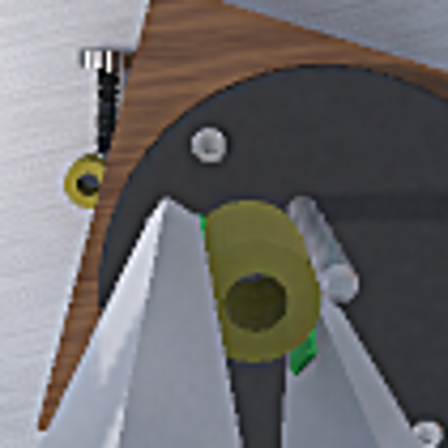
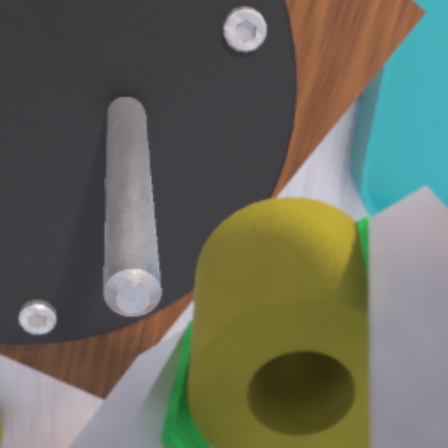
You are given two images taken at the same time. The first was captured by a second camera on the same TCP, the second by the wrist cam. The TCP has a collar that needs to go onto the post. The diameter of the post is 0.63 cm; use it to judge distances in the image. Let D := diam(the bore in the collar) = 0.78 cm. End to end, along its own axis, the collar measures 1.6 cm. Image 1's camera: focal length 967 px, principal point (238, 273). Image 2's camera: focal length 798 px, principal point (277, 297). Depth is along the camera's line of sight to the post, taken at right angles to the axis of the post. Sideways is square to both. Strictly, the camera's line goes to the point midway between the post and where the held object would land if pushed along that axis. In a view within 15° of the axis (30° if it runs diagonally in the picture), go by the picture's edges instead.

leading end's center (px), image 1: (246, 255)
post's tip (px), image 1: (339, 286)
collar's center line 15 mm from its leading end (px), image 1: (255, 300)
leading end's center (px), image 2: (287, 278)
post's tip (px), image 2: (133, 299)
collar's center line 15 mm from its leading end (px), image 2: (300, 388)
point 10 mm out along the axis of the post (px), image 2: (135, 356)
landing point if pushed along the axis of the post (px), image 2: (261, 199)
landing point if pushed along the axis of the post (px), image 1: (241, 229)
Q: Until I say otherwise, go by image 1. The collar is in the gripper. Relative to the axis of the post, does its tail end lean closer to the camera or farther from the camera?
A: farther
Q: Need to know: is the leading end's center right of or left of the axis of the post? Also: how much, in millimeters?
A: left, 11.3 mm
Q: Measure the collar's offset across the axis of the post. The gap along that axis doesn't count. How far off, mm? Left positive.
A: 11.3 mm
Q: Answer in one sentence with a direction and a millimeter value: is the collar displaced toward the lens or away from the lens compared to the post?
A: It is displaced 14.0 mm toward the lens.
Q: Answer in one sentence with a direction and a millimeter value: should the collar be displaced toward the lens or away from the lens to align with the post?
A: It should be displaced 14.0 mm away from the lens.
